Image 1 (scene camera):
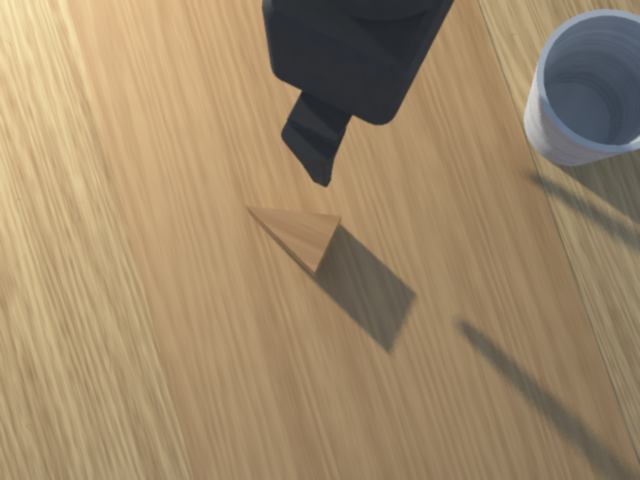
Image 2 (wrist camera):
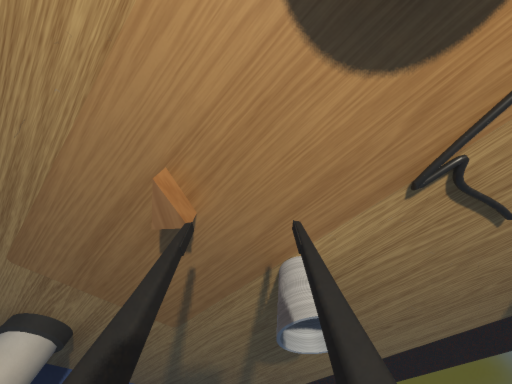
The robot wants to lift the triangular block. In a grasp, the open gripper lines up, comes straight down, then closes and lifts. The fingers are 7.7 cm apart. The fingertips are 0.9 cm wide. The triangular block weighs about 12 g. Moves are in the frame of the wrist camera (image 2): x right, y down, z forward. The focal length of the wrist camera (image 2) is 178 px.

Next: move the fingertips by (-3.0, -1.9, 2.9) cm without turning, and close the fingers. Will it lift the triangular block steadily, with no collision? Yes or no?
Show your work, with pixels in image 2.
Open fingertips: (171, 199) and (253, 198)
Their height above the table: 0.6 cm
Way in: a finger hits the triangular block at (162, 206).
Answer: No
